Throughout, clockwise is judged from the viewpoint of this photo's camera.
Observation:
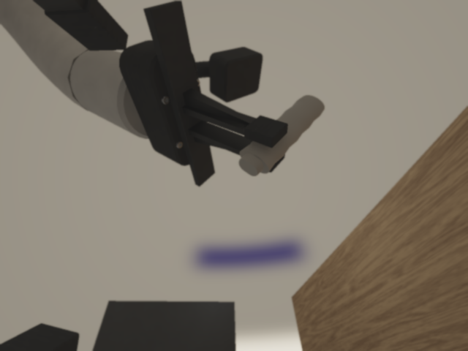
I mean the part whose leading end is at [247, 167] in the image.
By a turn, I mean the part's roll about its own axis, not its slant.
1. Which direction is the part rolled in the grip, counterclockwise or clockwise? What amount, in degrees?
15 degrees clockwise
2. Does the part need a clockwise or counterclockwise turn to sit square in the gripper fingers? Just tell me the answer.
Counterclockwise
